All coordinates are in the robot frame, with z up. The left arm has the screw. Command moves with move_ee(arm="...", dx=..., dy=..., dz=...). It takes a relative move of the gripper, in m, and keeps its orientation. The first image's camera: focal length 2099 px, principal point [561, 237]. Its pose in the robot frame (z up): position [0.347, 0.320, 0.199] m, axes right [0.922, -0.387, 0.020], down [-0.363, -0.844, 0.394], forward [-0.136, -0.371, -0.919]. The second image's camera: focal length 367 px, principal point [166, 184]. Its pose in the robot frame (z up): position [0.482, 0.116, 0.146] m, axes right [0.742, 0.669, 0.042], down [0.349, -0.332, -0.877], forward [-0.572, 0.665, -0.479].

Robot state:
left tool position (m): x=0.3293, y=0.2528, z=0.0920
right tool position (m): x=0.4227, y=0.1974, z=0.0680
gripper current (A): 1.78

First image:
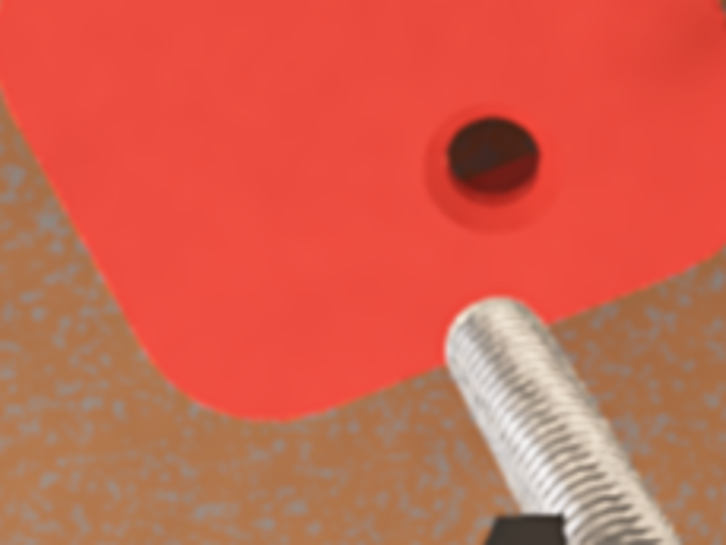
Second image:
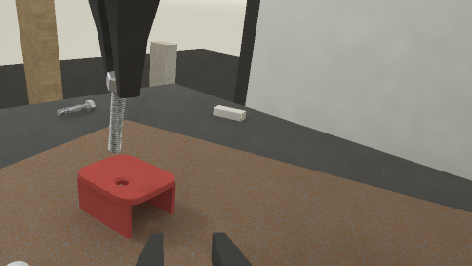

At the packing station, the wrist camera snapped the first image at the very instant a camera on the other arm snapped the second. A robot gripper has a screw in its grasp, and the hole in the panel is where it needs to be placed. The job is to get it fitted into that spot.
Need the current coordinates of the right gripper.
x=0.4227, y=0.1974, z=0.0680

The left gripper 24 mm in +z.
move_ee(arm="left", dx=0.0000, dy=0.0000, dz=0.0240)
